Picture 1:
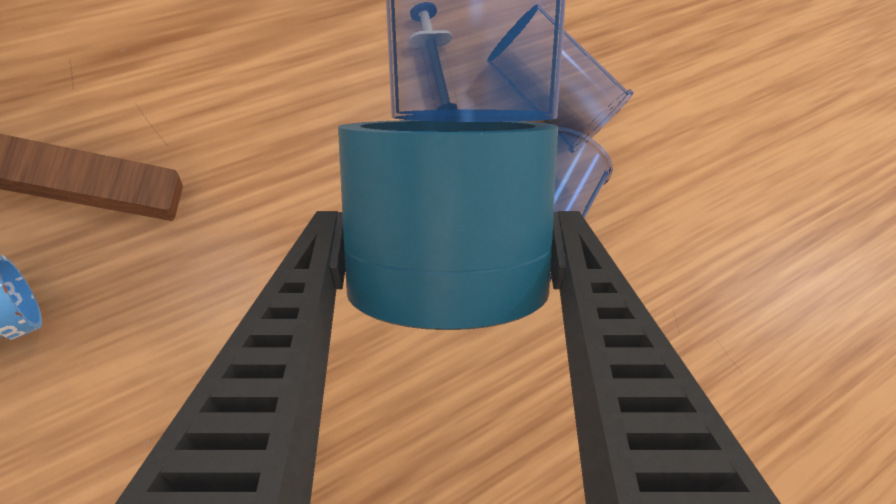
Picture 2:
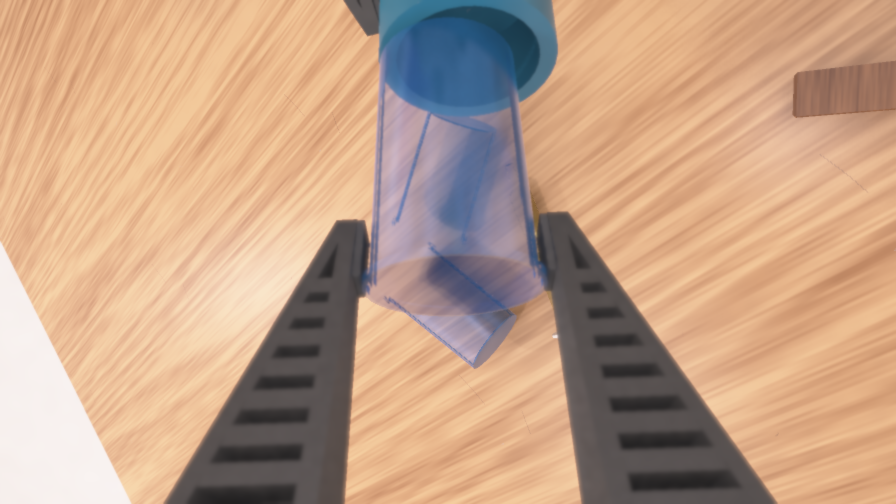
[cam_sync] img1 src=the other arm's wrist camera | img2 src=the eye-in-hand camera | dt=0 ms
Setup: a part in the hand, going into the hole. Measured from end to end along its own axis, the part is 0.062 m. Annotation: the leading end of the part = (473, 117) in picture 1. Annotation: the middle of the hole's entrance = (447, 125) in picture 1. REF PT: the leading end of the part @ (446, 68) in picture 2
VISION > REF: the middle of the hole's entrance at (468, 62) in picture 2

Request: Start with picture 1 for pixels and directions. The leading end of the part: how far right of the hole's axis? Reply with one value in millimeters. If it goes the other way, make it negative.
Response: +5.6
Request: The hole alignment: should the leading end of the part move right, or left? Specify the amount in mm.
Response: 5.6 mm left
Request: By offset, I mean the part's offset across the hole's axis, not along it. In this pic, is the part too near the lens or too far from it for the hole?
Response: Too near
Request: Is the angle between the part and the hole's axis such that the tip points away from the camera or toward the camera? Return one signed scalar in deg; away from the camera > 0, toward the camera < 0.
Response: 0.0
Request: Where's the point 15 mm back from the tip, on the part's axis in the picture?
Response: (474, 43)
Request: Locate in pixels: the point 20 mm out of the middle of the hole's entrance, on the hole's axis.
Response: (447, 27)
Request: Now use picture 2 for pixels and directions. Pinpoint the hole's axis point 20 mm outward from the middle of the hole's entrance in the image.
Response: (471, 124)
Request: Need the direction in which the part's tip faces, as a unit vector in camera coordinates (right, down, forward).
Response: [-0.03, -0.92, 0.39]
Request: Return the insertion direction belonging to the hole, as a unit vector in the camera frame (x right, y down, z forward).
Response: [-0.03, -0.92, 0.39]
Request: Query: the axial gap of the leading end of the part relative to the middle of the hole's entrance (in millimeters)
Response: 1.8
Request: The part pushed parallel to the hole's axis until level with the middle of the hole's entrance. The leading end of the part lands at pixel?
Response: (446, 63)
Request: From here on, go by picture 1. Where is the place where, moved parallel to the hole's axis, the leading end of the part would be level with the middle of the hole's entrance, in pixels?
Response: (473, 125)
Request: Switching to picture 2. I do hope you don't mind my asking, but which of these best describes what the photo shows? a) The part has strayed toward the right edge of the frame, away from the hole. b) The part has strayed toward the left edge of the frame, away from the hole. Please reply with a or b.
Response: b
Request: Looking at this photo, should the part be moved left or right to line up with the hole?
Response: It should be moved right.
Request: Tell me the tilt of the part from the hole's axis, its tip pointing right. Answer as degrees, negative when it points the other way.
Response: 0.0
